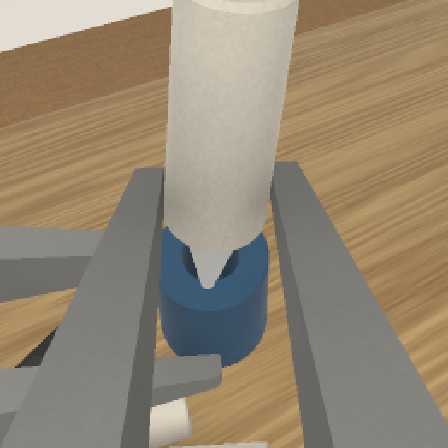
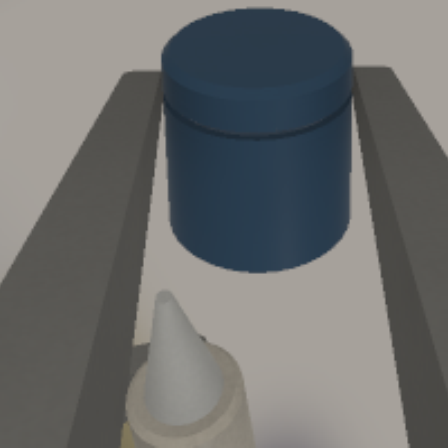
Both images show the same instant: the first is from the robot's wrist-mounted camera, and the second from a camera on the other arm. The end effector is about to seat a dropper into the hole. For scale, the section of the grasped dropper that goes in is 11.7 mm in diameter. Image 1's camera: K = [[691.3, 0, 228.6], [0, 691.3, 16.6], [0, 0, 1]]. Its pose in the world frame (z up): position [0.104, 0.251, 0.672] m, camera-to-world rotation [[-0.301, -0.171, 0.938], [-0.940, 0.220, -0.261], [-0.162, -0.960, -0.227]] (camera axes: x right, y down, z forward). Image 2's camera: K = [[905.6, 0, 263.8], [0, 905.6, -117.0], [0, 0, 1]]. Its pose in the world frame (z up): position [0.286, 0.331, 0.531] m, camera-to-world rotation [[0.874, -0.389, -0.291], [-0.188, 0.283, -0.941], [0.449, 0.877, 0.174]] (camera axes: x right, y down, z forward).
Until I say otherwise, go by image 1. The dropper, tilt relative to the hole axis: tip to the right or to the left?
Left

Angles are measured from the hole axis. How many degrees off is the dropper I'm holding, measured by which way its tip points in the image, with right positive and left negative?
-6°

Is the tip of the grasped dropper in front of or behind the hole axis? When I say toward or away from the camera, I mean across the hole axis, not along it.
In front

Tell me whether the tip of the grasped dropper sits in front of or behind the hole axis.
In front

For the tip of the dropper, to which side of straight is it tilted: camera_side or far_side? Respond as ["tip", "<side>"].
["tip", "camera_side"]

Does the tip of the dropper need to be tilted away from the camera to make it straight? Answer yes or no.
yes

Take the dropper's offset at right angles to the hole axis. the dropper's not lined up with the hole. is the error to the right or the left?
to the left

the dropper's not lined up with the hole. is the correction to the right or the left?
to the right

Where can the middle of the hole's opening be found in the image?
(210, 254)

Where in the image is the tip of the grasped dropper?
(207, 283)

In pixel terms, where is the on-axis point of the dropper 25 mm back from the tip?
(217, 184)

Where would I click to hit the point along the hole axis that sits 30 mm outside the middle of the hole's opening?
(206, 160)

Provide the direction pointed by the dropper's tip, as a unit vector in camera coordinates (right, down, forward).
[-0.08, 0.85, 0.52]

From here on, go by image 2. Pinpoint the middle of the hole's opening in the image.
(259, 212)

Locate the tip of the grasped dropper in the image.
(163, 296)

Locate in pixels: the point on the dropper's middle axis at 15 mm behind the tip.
(180, 373)

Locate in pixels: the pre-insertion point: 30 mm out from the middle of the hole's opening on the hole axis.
(263, 388)

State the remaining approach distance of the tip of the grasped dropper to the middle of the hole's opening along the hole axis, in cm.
1.2 cm

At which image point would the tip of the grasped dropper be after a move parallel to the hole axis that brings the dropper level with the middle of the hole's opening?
(159, 223)

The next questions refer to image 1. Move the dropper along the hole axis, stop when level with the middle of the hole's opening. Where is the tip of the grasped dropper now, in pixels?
(209, 316)
